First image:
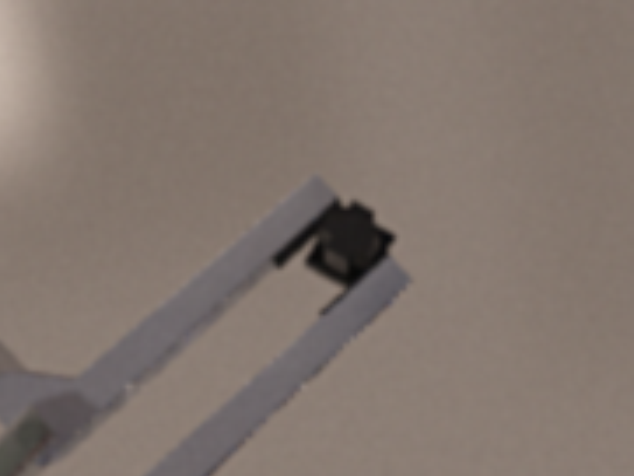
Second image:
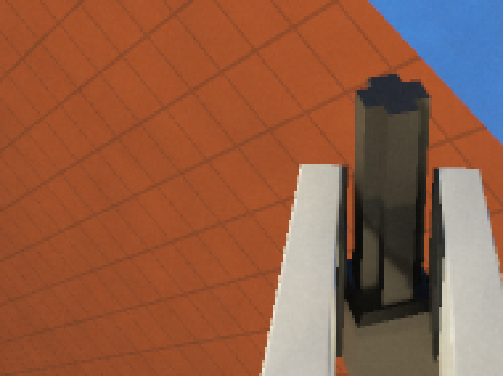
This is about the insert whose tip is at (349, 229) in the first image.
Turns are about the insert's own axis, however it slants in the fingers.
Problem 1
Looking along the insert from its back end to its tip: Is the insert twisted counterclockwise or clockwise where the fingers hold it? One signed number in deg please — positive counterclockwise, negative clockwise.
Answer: -19
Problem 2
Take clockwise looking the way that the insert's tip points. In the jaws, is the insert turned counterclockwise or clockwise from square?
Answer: clockwise
